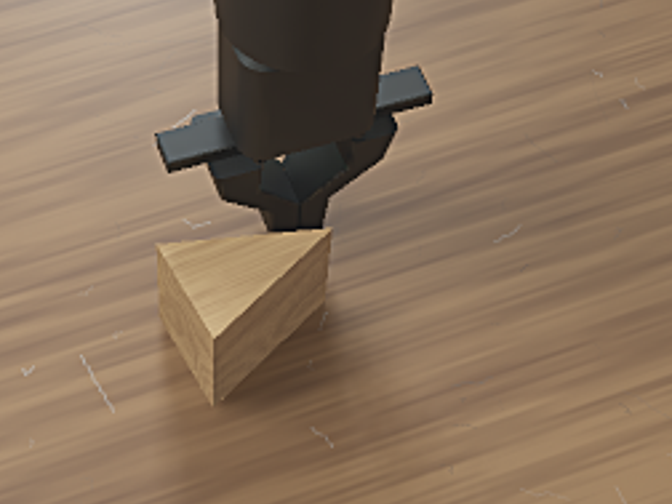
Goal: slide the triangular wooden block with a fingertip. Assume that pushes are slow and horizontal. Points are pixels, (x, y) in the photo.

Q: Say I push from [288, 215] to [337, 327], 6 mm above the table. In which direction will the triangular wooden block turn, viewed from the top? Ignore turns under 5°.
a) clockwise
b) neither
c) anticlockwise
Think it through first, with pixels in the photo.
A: In the photo, it goes mostly down.
The center of mass is at [233, 306]. Projected to the push's height, it's at [233, 332].
The push's line passes right of the center of mass.
Pushing down, right of the center of mass, turns it clockwise.
Answer: a
